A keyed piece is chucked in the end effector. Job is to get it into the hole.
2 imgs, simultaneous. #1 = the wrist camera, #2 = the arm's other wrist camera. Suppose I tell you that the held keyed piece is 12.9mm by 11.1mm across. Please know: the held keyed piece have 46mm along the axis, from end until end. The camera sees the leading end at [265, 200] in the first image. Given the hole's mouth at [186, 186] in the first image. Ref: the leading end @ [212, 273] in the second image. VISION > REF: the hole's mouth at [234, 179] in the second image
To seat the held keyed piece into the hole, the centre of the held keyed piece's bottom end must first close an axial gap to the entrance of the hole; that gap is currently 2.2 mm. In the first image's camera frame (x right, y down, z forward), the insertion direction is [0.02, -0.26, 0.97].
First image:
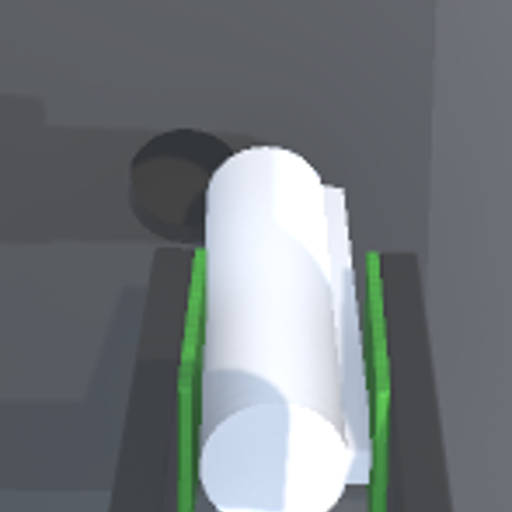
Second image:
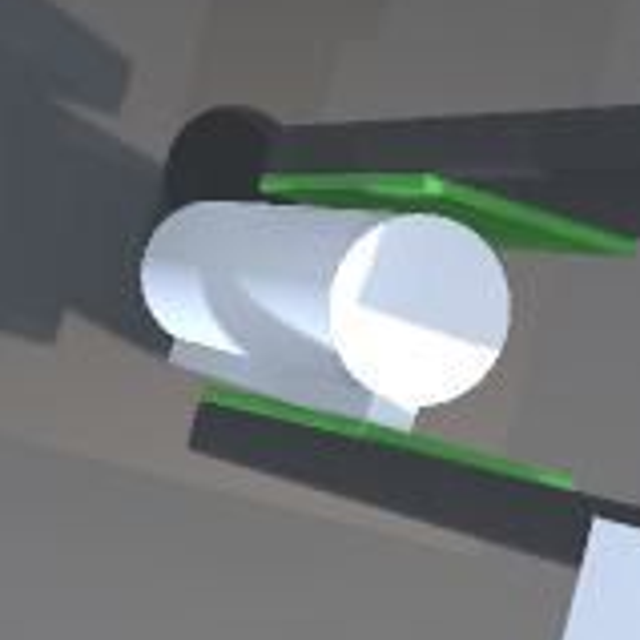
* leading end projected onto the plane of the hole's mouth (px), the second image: [202, 272]
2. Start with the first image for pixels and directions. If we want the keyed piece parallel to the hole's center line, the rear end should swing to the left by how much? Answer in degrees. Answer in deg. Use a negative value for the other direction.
+3
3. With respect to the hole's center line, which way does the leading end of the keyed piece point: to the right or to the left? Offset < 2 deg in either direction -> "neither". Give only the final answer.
left
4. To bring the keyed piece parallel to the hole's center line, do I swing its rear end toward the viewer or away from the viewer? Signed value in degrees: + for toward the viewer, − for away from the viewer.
+6
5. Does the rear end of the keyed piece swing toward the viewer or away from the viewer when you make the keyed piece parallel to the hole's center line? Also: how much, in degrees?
toward, 6 deg
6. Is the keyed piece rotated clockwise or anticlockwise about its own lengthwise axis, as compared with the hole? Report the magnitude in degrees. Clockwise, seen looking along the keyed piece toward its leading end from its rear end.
0 deg
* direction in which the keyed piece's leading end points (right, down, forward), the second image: [-0.30, -0.01, 0.95]
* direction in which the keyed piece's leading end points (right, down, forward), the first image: [-0.02, -0.37, 0.93]
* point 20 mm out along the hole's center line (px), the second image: [343, 181]
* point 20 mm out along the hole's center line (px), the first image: [174, 259]
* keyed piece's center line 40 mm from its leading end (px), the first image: [273, 423]
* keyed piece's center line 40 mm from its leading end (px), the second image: [385, 303]
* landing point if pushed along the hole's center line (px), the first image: [265, 193]
